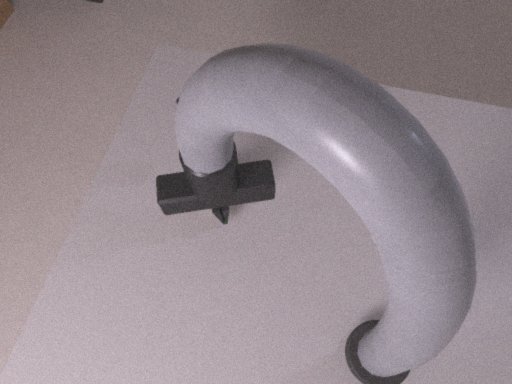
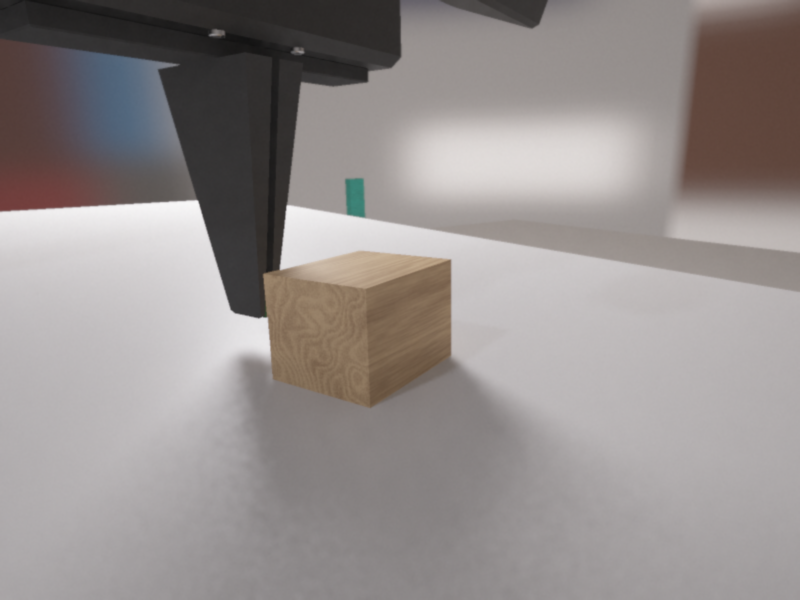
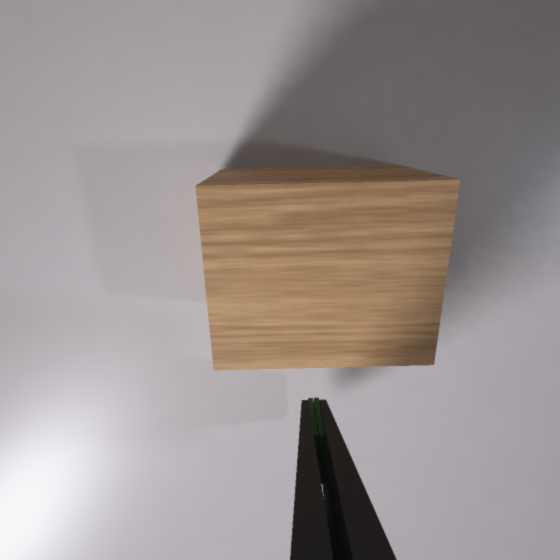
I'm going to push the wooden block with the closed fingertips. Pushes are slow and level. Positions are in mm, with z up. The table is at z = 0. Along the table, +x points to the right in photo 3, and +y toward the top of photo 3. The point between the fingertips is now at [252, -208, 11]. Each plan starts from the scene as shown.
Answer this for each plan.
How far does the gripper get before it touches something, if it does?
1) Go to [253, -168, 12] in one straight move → About 23 mm
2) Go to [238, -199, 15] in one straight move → All the way
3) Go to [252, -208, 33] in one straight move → All the way
